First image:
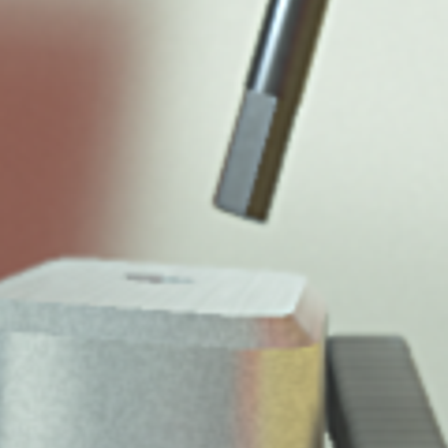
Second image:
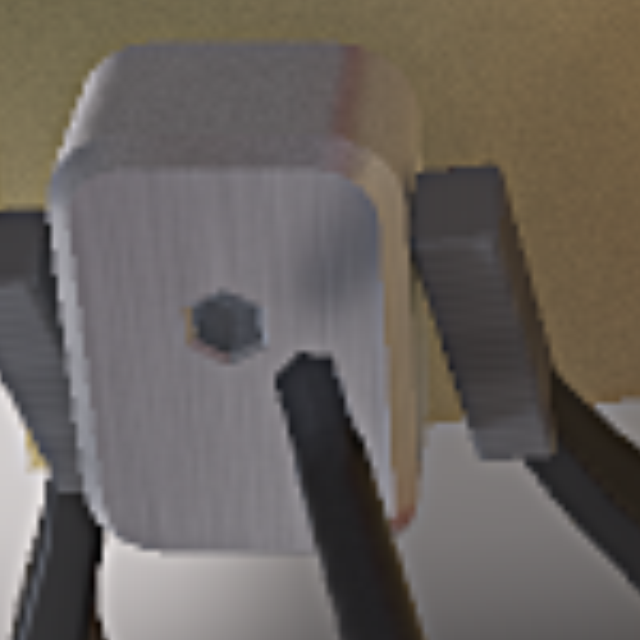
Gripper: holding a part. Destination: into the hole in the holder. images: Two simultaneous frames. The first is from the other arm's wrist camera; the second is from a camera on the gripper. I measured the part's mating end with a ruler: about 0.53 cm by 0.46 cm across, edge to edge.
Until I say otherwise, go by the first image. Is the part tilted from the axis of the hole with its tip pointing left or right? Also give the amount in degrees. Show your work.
Tip at x=238, y=216
10 mm back along its center line: x=271, y=97
If it were straight, that would be at x=240, y=91
The difference has a component of 31.0 px right
At about 11.79 px/mm, that's 31.0 / 11.79 = 2.6 mm
Its back end leans asin(2.6 / 10) = 15° that way, so its tip points left
Answer: Left, 15°
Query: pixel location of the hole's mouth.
x=157, y=279
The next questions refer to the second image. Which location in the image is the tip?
x=307, y=377
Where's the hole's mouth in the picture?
x=225, y=327
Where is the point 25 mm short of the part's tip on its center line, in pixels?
x=368, y=591
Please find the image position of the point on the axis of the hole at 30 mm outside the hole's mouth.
x=164, y=591
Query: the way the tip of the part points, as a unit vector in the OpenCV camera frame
[-0.25, -0.48, 0.84]
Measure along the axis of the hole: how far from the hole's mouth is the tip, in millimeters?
5.3 mm
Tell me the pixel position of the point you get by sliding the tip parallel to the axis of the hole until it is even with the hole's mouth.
x=314, y=335
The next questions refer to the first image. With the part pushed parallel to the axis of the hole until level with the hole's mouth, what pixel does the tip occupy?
x=236, y=285
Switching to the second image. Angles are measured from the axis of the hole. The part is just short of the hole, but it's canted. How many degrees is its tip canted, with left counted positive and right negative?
+15°
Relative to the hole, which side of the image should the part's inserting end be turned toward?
Right
